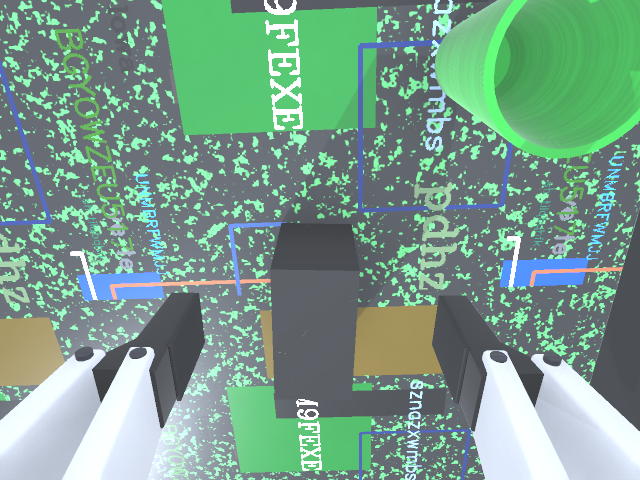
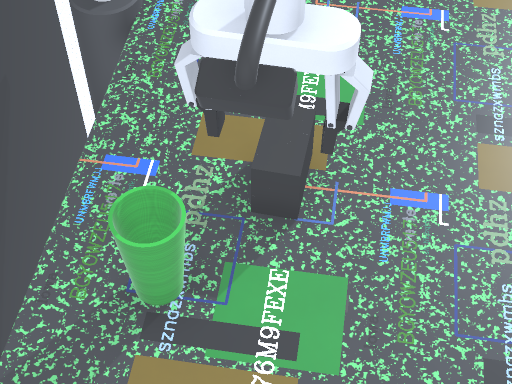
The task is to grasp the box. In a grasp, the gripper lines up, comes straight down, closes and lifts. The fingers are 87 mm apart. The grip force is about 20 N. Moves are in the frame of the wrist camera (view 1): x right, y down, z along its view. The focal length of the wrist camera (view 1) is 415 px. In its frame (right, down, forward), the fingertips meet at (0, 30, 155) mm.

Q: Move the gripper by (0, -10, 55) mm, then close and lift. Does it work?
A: No.

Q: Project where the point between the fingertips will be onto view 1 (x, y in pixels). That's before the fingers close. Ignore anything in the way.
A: (319, 278)
